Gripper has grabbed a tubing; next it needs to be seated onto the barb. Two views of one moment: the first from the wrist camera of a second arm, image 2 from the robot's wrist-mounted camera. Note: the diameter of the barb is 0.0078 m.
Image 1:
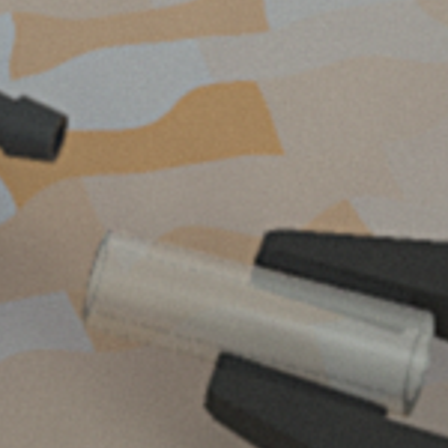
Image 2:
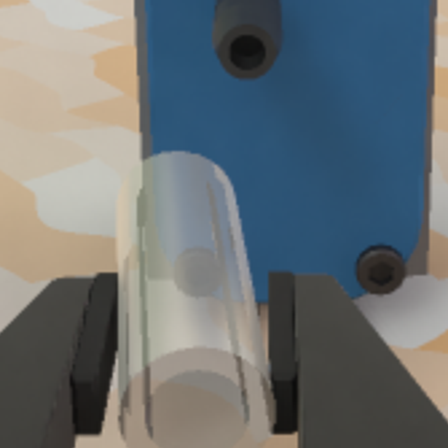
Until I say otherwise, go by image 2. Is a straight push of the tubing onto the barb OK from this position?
No. Tilt the tubing's tail end 6° left, pivoting on its leading end. Shift the tubing 5.9 mm right and 14.7 mm toward the camera. Then push it straight on.
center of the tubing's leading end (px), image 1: (95, 277)
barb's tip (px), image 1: (58, 138)
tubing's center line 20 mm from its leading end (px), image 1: (257, 321)
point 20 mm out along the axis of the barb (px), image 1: (220, 187)
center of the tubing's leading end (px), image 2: (176, 205)
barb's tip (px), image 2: (247, 52)
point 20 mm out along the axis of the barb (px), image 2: (245, 114)
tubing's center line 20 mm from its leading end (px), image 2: (185, 298)
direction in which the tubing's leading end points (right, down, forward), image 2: [-0.09, -0.40, 0.91]
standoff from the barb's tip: 7.9 mm
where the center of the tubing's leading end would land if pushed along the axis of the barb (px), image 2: (180, 177)
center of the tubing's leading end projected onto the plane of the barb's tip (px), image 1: (36, 257)
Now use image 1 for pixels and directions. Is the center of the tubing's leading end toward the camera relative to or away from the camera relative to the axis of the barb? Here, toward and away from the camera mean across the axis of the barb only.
away
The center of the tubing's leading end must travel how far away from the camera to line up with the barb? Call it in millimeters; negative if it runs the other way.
-6.6
